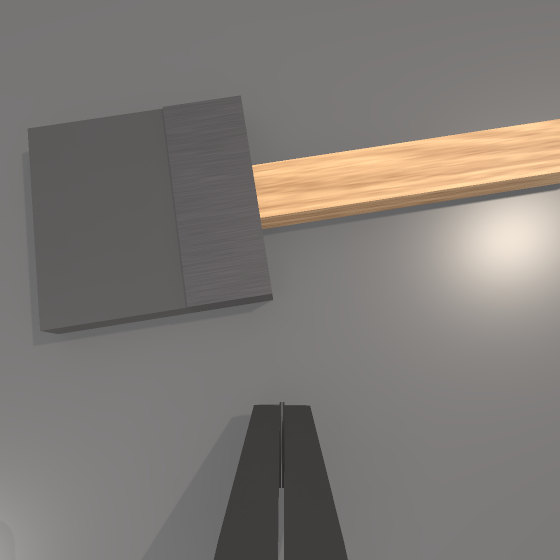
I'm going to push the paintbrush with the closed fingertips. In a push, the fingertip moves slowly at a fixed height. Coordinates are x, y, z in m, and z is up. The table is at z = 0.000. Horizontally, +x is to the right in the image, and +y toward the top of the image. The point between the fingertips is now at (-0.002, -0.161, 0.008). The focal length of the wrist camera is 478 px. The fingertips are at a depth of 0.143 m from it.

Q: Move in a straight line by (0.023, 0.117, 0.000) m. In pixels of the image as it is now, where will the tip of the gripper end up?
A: (348, 66)

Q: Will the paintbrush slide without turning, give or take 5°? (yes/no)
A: no
